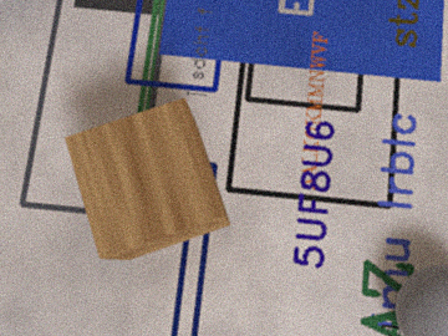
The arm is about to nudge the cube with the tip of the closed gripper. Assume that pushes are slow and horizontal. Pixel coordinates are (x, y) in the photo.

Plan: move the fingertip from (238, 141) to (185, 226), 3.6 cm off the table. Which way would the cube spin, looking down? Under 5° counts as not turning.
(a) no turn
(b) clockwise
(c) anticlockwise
b
